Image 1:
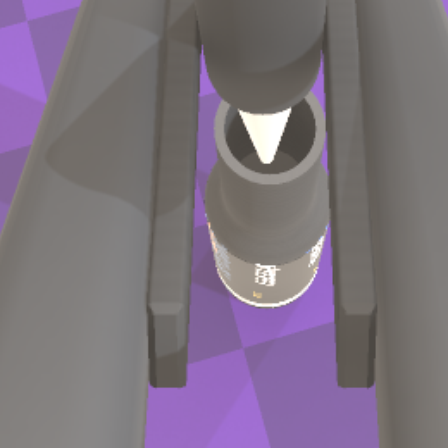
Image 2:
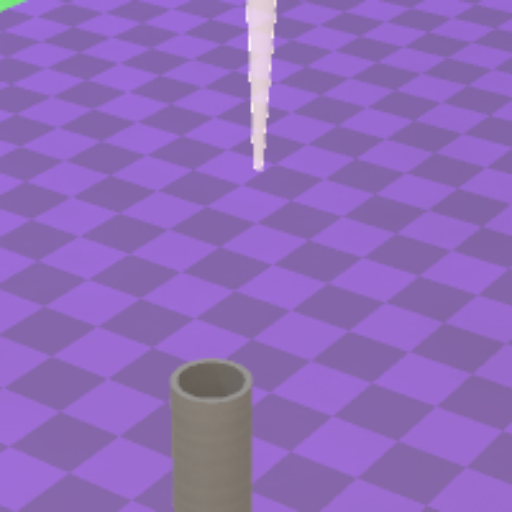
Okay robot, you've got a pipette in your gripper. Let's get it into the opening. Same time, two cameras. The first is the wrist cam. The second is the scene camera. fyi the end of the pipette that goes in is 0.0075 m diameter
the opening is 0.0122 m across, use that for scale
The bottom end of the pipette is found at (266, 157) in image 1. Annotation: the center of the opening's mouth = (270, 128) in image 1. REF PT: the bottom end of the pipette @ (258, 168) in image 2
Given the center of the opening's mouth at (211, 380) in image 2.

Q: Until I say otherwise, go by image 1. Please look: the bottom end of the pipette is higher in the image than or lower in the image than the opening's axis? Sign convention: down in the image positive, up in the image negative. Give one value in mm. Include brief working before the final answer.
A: Tip at (266, 157), opening at (270, 128)
Gap along the axis ≈ 38.8 mm
Pushed straight in, it lands at (266, 204)
Its miss has a component of 76.2 px down in the image
Scale that way ≈ 7.6 px/mm
Offset = 76.2 / 7.6 = 10.0 mm
So: 10.0
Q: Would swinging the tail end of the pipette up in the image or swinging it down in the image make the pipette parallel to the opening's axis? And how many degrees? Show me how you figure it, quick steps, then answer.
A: Tip at (266, 157)
50 mm back along its center line: (263, 69)
If it were straight, that would be at (268, 67)
The difference has a component of 2.5 px down in the image
At about 11.1 px/mm, that's 2.5 / 11.1 = 0.2 mm
Its tail end leans asin(0.2 / 50) = 0° that way
So: 0 deg
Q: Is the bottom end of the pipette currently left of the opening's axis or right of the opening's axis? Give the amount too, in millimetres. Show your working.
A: Tip at (266, 157), opening at (270, 128)
Gap along the axis ≈ 38.8 mm
Pushed straight in, it lands at (266, 204)
Its miss has a component of 4.0 px left
Scale that way ≈ 7.56 px/mm
Offset = 4.0 / 7.56 = 0.5 mm
So: 0.5 mm left
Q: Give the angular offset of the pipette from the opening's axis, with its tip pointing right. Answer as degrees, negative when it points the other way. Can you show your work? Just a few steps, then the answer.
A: Tip at (266, 157)
50 mm back along its center line: (263, 69)
If it were straight, that would be at (268, 67)
The difference has a component of 4.6 px left
At about 11.23 px/mm, that's 4.6 / 11.23 = 0.4 mm
Its tail end leans asin(0.4 / 50) = 0° that way
So: 0
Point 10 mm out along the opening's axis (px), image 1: (270, 114)
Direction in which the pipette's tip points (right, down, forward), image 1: [0.01, 0.33, 0.95]
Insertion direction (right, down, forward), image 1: [0.00, 0.33, 0.94]
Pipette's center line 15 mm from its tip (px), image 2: (259, 84)
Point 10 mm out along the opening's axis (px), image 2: (211, 332)
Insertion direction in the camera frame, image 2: [-0.01, 0.82, 0.58]
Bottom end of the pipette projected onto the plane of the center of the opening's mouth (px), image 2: (256, 363)
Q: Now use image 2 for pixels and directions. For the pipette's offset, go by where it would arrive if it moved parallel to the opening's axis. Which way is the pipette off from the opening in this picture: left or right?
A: right
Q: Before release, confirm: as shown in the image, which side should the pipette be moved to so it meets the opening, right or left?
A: Left
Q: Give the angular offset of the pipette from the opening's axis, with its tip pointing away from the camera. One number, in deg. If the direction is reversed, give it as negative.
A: 0
